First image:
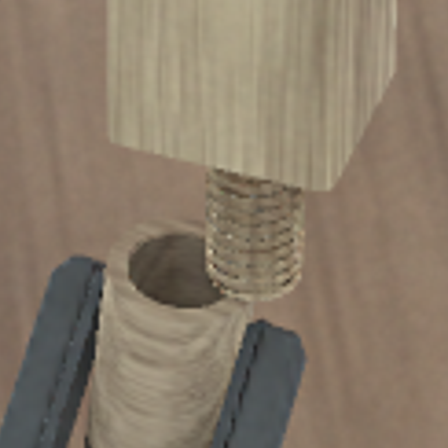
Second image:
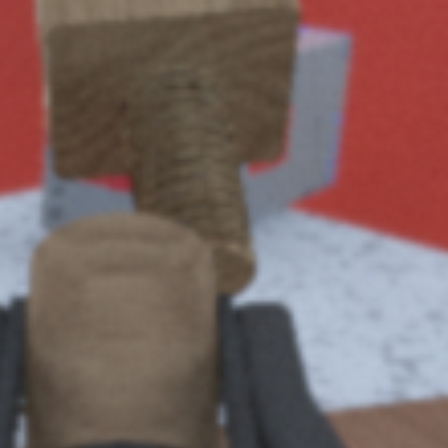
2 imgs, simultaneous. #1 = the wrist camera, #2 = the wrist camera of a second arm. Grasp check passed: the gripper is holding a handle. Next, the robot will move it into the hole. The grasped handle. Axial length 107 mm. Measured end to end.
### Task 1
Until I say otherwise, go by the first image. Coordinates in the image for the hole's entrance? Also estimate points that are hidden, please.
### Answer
(182, 268)

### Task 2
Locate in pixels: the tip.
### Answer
(254, 270)

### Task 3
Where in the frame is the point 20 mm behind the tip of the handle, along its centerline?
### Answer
(256, 101)

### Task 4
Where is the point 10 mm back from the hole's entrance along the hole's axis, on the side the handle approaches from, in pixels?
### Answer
(194, 186)

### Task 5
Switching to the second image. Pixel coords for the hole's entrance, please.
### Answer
(121, 269)

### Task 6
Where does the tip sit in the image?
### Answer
(202, 279)

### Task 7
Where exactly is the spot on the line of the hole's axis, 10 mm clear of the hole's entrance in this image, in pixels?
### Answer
(121, 175)

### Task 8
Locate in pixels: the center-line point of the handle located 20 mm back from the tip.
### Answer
(171, 97)

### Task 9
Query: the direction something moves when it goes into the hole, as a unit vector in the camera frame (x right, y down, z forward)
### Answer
[0.01, 0.79, -0.61]

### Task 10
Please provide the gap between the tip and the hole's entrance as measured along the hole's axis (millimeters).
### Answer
0.7

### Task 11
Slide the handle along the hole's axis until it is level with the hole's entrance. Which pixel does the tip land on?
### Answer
(202, 286)

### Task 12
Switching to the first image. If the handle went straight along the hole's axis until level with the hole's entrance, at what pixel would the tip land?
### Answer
(253, 275)

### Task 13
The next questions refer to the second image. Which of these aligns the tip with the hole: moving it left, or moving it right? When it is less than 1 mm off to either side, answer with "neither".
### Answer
left

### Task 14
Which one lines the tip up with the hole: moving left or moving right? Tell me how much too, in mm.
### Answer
6.7 mm left

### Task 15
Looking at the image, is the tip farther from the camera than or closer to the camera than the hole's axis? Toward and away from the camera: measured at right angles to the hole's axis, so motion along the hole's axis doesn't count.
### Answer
farther

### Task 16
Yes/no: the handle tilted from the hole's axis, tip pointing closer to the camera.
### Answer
no

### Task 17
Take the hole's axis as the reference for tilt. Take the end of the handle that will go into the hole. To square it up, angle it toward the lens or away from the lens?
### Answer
Toward the lens
